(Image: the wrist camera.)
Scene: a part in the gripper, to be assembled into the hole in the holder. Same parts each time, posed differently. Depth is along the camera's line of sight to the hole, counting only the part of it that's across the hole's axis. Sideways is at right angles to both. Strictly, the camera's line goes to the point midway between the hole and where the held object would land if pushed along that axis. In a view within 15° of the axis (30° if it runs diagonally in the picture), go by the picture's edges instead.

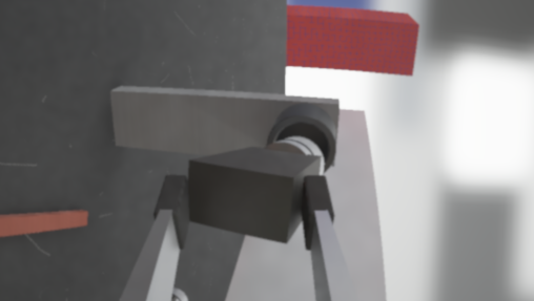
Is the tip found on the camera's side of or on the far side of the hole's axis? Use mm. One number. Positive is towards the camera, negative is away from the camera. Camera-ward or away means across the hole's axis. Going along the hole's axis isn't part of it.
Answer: -3.2

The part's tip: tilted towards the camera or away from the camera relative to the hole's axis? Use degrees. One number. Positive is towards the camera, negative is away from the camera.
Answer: -12

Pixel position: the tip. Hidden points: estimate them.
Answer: (297, 163)

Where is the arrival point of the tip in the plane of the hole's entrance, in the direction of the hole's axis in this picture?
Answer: (299, 154)

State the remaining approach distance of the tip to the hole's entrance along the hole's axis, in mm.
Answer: 13.9 mm

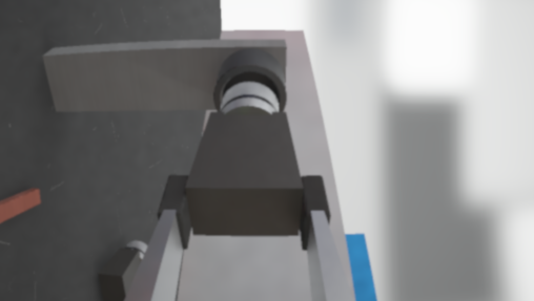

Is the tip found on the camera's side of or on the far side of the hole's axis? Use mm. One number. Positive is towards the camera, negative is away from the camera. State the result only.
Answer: 0.0

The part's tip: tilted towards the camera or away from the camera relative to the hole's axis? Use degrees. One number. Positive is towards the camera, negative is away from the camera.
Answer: 0

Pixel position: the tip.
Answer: (249, 106)

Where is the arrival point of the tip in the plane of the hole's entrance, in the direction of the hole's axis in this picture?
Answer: (250, 98)

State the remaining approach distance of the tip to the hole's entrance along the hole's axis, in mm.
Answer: 9.4 mm

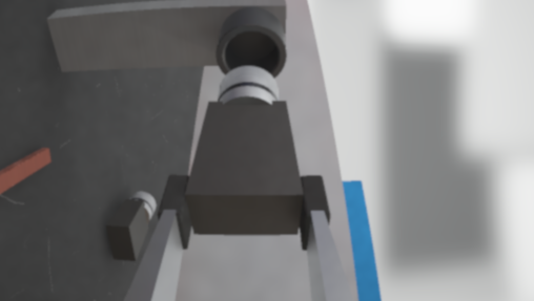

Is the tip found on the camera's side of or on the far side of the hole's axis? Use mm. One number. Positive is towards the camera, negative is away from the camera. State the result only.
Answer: -3.9

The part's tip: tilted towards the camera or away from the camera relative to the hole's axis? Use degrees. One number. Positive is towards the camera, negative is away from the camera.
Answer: 0

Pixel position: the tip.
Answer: (248, 90)

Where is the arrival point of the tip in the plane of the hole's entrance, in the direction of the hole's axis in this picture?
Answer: (249, 62)

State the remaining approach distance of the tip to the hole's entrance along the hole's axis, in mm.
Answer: 28.7 mm

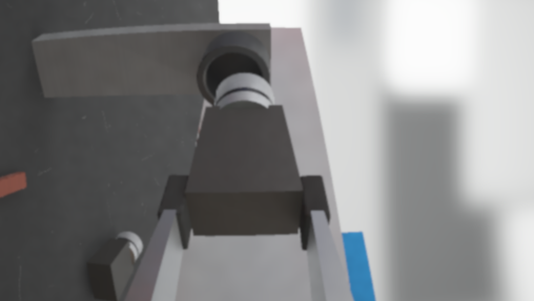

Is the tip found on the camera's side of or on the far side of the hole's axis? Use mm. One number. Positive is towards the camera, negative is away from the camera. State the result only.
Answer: -3.3

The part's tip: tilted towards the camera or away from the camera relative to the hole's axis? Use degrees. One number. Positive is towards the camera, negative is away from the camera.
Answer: 4

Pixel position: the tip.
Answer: (244, 97)

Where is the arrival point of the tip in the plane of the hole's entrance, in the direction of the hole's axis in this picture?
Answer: (245, 86)

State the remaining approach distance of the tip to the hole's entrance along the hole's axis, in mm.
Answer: 13.1 mm

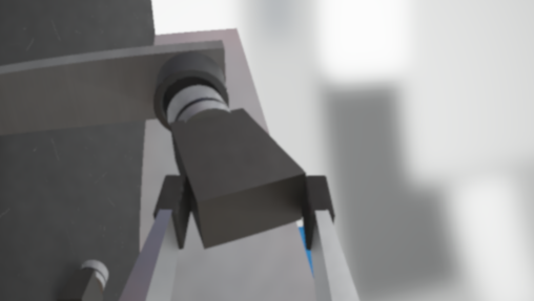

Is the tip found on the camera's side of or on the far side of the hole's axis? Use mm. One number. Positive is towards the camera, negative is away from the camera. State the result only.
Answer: -1.1

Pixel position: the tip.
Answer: (195, 111)

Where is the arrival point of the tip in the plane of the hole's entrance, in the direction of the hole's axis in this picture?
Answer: (194, 106)

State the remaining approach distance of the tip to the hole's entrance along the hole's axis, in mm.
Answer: 5.2 mm

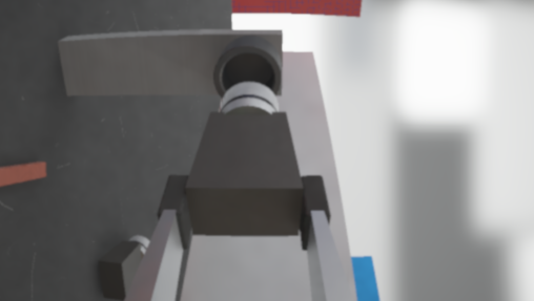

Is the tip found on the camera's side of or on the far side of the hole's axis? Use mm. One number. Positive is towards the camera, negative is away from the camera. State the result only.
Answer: -5.4

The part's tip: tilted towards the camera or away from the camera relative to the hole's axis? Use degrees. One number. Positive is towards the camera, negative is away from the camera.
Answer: 4

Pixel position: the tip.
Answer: (249, 106)

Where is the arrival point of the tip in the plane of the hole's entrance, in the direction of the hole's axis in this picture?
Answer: (252, 88)

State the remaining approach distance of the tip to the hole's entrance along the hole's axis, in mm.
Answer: 27.5 mm

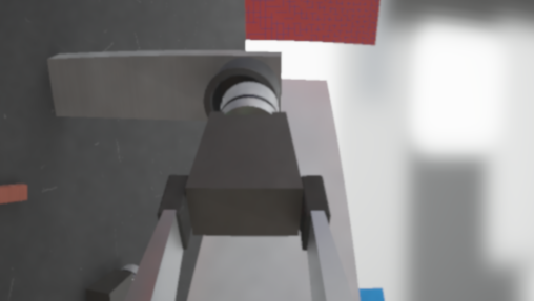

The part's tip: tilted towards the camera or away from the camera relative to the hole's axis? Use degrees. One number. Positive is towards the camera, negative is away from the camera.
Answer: 6

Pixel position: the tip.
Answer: (249, 106)

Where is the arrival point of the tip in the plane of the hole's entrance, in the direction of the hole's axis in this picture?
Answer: (250, 104)

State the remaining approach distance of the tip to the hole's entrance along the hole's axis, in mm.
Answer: 3.8 mm

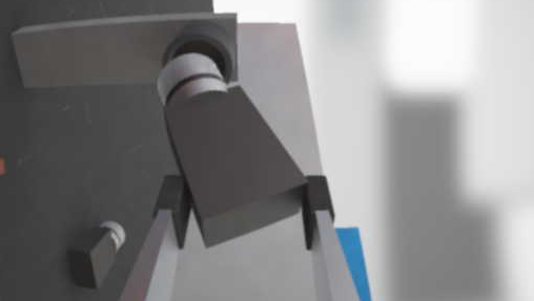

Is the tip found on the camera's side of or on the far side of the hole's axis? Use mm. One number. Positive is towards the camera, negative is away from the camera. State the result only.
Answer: 5.6

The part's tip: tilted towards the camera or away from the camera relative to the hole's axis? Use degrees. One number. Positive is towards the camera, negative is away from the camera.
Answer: 6

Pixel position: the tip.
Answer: (186, 77)

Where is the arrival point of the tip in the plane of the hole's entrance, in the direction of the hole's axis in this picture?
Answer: (195, 56)

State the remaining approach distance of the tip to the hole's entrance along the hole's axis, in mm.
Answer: 28.7 mm
